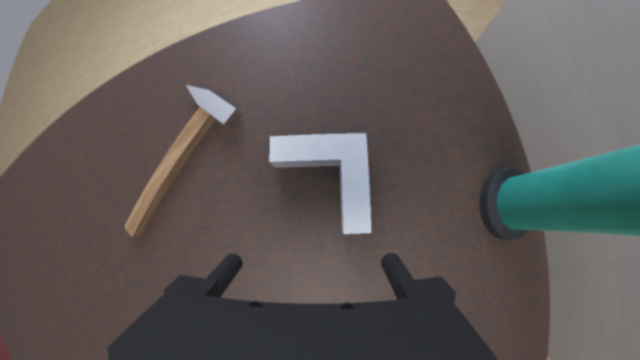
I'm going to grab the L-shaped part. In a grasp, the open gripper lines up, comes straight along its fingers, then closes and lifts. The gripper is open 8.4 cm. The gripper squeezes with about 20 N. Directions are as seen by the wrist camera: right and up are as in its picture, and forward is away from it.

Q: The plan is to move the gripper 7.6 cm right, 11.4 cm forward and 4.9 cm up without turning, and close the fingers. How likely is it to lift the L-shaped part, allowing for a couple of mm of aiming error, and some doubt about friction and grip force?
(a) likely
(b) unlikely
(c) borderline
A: b
